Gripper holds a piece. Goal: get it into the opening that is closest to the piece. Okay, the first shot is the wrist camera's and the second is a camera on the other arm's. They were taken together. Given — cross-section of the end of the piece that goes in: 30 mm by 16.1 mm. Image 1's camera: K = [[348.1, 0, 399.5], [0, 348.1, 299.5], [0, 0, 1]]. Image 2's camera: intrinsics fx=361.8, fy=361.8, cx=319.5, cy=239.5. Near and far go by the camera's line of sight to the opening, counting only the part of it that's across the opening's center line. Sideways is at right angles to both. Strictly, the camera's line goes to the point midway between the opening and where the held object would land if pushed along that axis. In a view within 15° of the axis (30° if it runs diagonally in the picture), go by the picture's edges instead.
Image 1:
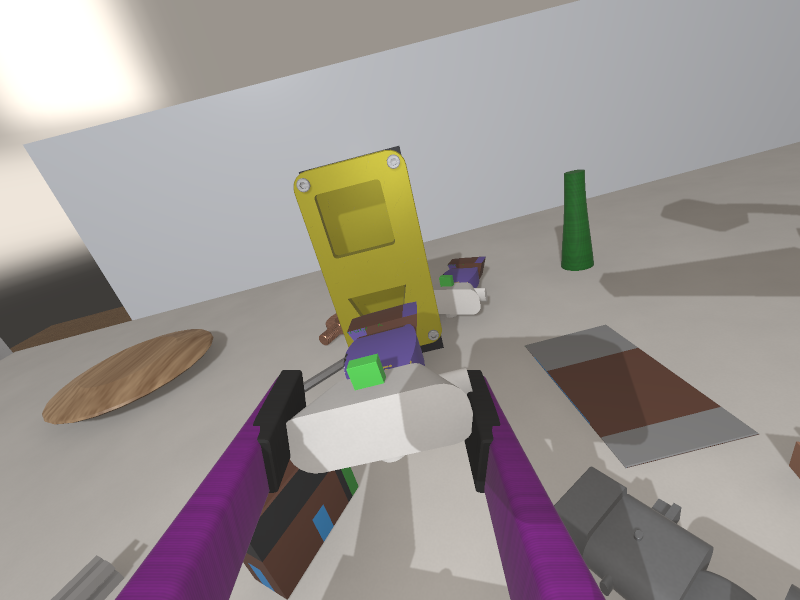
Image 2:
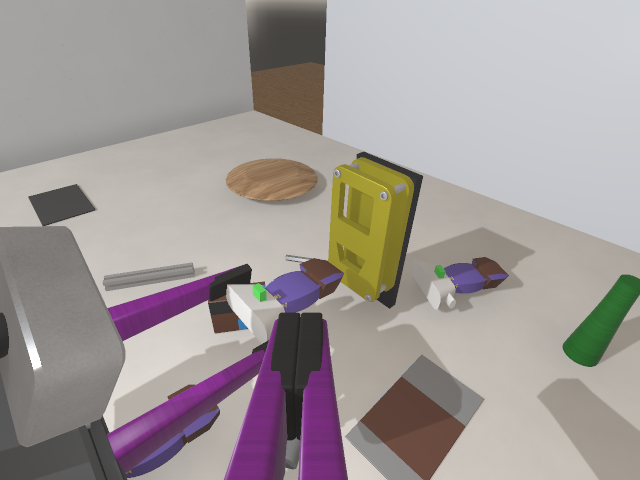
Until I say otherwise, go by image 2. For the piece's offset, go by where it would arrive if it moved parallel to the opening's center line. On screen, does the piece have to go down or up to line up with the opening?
Up
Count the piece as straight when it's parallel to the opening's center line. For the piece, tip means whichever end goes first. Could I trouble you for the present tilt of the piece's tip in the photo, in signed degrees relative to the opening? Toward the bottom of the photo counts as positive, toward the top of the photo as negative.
+5.7°
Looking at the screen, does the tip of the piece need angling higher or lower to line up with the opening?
Higher
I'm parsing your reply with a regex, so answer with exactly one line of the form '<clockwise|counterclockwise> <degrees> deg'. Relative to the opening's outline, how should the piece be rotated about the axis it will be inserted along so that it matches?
clockwise 3.3 deg
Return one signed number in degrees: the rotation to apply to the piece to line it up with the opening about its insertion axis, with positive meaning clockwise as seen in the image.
3.3
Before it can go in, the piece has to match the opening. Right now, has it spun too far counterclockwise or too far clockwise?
counterclockwise
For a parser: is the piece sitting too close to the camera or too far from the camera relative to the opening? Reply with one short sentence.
It is too close to the camera.
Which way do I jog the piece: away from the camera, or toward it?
away
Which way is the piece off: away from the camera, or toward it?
toward
